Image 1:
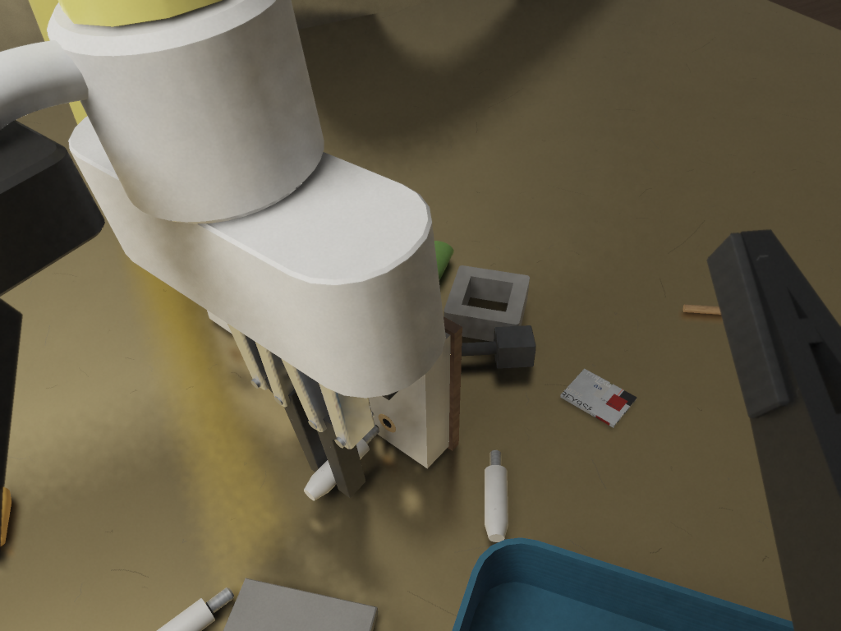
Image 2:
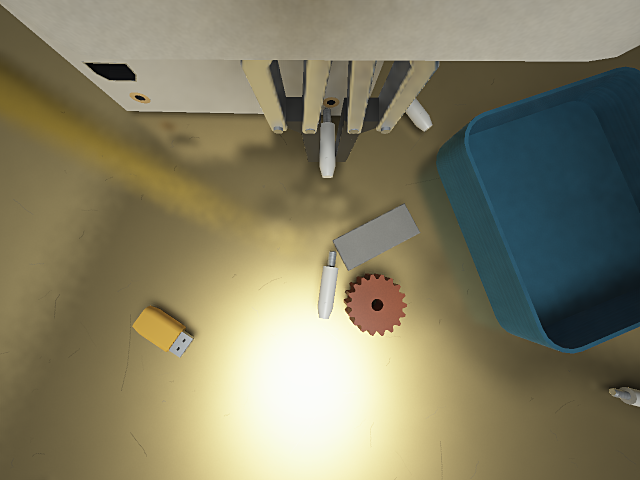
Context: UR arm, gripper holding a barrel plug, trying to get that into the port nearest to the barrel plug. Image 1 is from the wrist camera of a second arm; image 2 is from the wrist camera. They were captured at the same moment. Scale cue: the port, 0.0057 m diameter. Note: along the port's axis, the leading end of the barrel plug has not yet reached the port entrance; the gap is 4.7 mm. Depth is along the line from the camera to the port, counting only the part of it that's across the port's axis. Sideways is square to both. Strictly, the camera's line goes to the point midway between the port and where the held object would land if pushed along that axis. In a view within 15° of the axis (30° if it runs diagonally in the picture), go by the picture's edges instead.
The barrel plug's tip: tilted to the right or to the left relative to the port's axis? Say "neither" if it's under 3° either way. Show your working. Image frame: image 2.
Tip at (327, 109)
30 mm back along its center line: (327, 153)
If it were straight, that would be at (327, 152)
The difference has a component of 0.5 px to the left
At about 1.49 px/mm, that's 0.5 / 1.49 = 0.3 mm
Its rear end leans asin(0.3 / 30) = 1° that way, so its tip points to the right
Final answer: neither
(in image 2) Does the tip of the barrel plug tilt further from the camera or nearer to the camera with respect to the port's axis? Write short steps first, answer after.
Tip at (327, 109)
30 mm back along its center line: (327, 153)
If it were straight, that would be at (327, 152)
The difference has a component of 1.6 px further from the camera
At about 0.62 px/mm, that's 1.6 / 0.62 = 2.6 mm
Its rear end leans asin(2.6 / 30) = 5° that way, so its tip points nearer to the camera
Final answer: Nearer
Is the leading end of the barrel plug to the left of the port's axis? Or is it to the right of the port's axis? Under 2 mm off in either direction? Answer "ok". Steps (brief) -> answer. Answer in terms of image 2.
Tip at (327, 109), port at (331, 102)
Gap along the axis ≈ 4.7 mm
Pushed straight in, it lands at (327, 102)
Its miss has a component of 4.0 px to the left
Scale that way ≈ 1.48 px/mm
Offset = 4.0 / 1.48 = 2.7 mm
Final answer: Left
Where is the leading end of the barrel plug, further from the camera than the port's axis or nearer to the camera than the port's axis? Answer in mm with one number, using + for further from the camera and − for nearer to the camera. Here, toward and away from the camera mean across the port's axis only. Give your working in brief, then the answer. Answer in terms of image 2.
Image 2: tip at (327, 109), port at (331, 102)
Image 1: tip at (376, 426), port at (387, 423)
Let g be the gap along the axis, d the offset away from image 2's camera, and s the offset to the right in image 2
s ≈ -2.7 mm
In image 2 it looks 4.0 mm out along the axis: 0.84 g + 0.54 d = 4.0
In image 1 it looks -2.2 mm across the axis (down is positive): 0.57 d + 0.82 s = -2.2
Solving: g = 4.7 mm, d = 0.0 mm
Final answer: 0.0
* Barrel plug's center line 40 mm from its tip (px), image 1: (318, 486)
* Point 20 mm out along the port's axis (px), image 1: (358, 449)
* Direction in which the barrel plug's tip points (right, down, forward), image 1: [0.64, -0.60, 0.49]
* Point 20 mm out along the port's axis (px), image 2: (331, 130)
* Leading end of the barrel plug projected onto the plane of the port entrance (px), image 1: (383, 420)
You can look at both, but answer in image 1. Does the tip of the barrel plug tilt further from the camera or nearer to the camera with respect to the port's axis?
Nearer
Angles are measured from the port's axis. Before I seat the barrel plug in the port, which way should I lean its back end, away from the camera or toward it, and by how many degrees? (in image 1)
Toward the camera, by 4 degrees.
